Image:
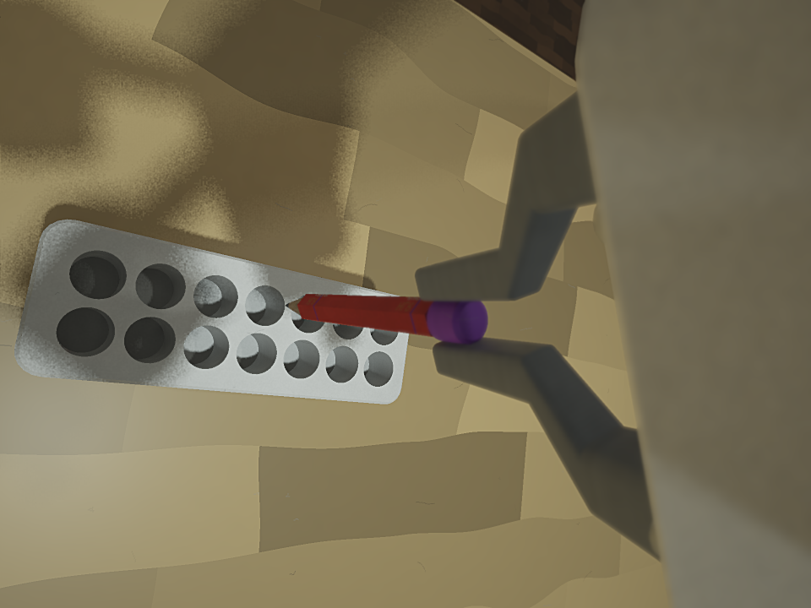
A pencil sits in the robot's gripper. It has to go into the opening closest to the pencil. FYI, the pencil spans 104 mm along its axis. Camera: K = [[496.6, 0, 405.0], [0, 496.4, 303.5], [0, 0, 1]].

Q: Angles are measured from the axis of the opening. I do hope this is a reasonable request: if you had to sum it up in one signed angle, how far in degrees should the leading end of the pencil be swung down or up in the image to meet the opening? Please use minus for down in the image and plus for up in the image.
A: -3°
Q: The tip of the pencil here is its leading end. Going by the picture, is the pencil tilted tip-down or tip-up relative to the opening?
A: tip-up
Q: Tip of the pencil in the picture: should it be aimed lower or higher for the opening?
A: lower
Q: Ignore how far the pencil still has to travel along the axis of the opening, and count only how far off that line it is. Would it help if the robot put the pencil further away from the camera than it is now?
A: No
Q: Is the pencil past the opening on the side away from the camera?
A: Yes
